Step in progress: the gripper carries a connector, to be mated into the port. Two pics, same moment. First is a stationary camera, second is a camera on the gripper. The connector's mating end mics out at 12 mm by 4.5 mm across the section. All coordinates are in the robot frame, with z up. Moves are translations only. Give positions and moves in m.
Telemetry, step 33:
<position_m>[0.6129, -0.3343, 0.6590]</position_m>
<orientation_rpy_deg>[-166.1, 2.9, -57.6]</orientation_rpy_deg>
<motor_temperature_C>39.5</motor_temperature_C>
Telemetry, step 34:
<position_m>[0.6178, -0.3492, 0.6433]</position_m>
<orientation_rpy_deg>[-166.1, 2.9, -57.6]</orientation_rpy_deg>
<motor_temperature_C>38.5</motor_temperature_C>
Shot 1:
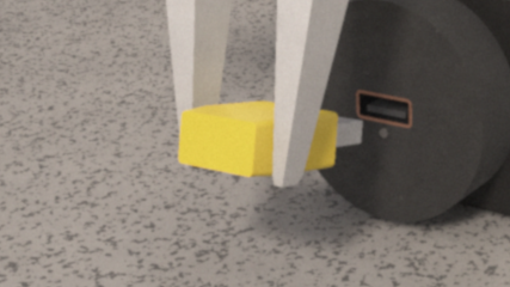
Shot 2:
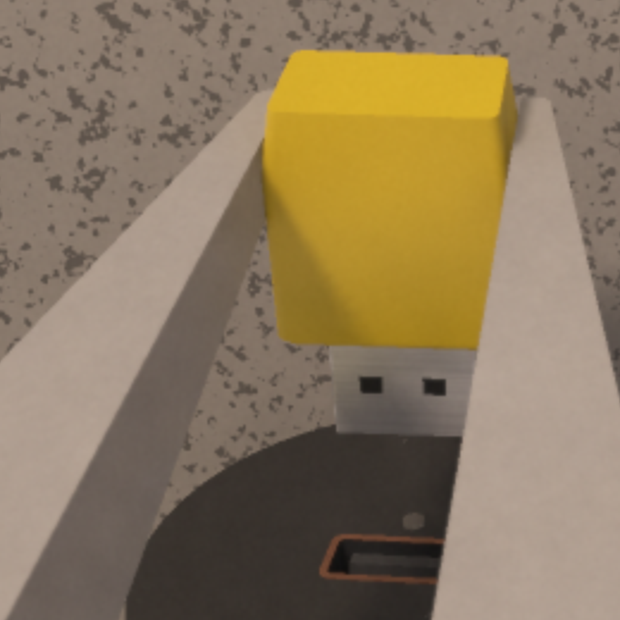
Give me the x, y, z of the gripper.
[0.6178, -0.3492, 0.6433]
